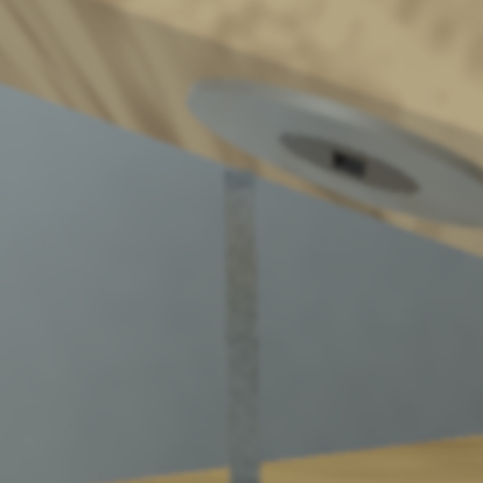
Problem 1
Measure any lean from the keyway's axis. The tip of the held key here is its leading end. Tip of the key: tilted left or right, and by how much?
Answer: Left by 20.8°
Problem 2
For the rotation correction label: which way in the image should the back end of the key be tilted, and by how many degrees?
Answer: Left, 20.8°
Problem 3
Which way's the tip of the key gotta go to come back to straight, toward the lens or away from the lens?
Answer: Toward
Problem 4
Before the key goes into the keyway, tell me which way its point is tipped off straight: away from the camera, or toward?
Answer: Away
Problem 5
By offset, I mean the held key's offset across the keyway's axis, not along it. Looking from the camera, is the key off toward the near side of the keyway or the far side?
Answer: Far side
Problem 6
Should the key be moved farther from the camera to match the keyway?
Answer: No
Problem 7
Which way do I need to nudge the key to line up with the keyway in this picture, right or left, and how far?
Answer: Right, 8.8 mm
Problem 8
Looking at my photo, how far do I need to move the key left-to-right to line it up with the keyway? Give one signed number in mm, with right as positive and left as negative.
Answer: +8.8 mm
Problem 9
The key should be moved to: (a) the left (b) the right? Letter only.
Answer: b
